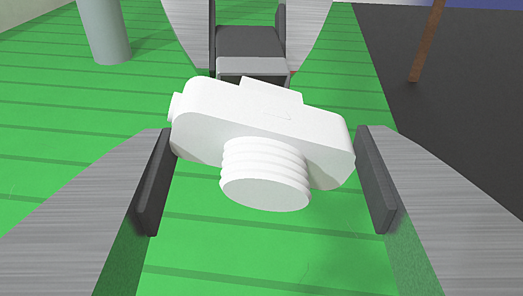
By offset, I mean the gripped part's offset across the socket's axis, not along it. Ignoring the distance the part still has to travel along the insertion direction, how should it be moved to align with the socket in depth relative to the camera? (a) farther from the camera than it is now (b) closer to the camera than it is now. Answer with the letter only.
b

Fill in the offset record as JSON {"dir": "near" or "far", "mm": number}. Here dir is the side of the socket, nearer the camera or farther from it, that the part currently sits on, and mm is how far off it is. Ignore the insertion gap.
{"dir": "far", "mm": 1.1}

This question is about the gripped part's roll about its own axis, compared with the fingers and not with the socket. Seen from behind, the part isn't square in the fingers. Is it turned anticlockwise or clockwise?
clockwise

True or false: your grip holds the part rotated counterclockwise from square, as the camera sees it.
False

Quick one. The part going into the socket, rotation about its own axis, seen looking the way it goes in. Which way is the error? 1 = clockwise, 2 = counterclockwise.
1

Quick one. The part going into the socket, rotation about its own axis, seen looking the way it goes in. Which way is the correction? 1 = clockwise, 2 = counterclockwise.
2

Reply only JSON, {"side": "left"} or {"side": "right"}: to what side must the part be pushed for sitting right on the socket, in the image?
{"side": "left"}

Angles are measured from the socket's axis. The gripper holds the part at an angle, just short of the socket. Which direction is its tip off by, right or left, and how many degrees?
Right, 6 degrees
